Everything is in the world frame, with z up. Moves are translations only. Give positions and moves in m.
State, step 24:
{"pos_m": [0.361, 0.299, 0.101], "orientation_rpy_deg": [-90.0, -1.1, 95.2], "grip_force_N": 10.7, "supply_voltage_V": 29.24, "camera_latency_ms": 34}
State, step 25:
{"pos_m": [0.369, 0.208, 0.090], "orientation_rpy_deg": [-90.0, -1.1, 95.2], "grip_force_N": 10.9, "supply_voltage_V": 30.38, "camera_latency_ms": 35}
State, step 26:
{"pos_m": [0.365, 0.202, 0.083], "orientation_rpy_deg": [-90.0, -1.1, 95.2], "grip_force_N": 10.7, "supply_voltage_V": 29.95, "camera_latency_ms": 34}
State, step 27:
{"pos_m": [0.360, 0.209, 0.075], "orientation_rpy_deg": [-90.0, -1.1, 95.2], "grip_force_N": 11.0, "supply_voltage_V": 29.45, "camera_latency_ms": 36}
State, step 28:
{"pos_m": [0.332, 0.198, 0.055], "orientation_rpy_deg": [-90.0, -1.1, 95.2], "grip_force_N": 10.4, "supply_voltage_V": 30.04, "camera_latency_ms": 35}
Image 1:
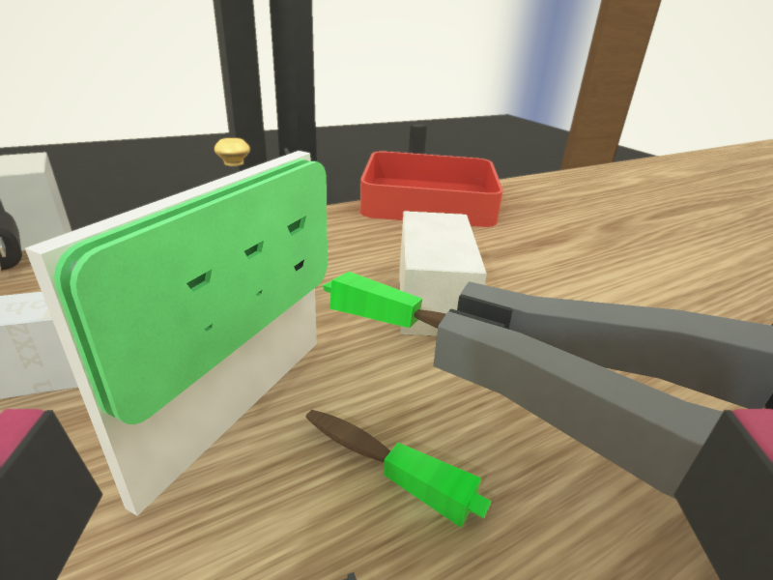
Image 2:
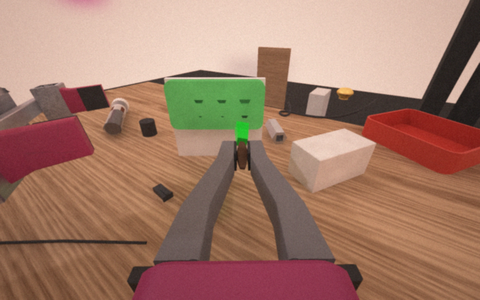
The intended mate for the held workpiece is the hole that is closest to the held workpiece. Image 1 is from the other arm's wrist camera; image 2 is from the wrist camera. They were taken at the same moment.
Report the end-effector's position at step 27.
[0.360, 0.209, 0.075]
